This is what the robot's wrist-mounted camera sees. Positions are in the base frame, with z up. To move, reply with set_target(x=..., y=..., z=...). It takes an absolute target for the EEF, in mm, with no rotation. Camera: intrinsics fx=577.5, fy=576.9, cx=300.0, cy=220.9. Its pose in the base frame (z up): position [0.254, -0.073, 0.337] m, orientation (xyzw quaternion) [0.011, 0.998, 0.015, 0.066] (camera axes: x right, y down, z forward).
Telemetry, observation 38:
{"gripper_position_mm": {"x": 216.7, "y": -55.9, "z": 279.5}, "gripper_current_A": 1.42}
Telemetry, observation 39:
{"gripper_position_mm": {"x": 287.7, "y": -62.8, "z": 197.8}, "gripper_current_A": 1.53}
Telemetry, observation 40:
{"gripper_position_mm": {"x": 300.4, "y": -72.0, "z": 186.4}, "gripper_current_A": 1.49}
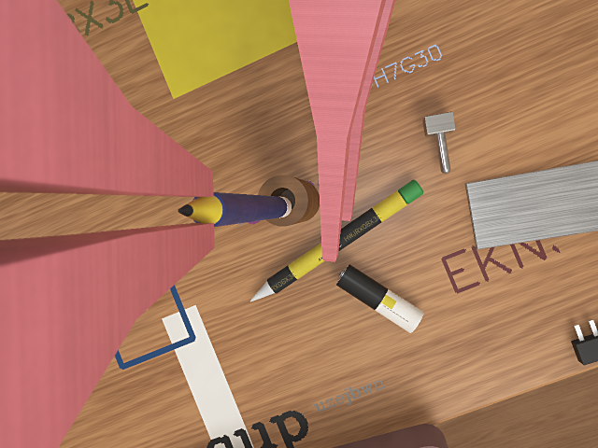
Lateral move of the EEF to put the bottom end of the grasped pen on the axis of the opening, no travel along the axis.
set_target(x=300.7, y=-75.1, z=186.4)
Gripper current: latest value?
1.49 A
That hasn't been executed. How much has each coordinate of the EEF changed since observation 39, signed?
{"x": 12.7, "y": -9.2, "z": -11.4}
